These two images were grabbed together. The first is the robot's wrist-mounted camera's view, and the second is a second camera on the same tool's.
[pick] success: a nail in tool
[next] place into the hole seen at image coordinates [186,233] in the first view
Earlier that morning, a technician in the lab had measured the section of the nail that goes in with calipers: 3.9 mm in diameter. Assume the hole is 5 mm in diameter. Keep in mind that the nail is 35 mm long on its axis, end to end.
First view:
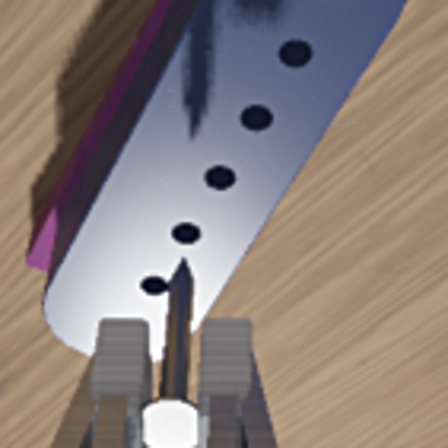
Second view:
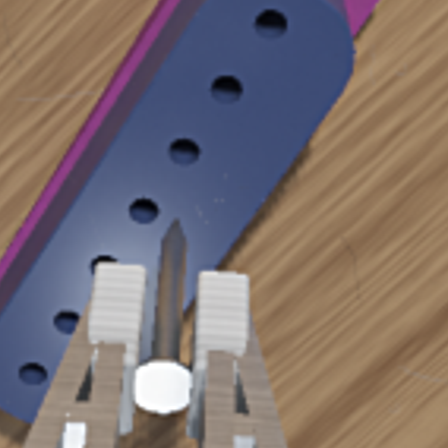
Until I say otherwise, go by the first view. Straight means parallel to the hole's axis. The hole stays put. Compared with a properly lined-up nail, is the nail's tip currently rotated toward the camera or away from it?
The tip is rotated 6° away from the camera.
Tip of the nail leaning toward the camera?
No
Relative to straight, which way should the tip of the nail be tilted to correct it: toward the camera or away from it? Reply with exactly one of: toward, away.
toward
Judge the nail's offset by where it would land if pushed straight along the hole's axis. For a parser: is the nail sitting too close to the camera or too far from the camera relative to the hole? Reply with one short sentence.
It is too close to the camera.
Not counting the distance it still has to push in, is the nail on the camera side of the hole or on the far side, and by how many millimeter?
On the camera side, 5.4 mm.
